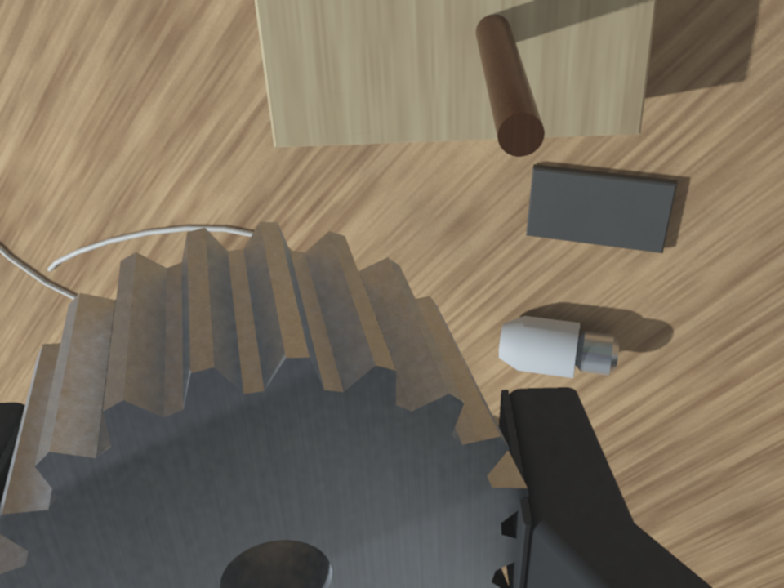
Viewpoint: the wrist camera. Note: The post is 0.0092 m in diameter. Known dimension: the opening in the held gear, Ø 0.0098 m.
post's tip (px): (521, 135)
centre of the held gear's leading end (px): (255, 414)
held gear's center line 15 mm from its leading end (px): (267, 510)
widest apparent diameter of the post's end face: 48 px
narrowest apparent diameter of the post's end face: 43 px
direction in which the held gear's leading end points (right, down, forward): [-0.21, -0.49, 0.84]
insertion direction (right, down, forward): [0.02, -0.56, 0.83]
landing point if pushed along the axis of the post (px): (321, 115)
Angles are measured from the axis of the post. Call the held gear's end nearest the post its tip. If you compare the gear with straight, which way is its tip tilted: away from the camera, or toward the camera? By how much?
Away from the camera, 3 degrees
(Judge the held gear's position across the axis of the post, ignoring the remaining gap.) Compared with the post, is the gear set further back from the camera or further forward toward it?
Further forward
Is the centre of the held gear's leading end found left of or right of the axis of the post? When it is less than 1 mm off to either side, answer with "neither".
left
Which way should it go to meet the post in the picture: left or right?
Right
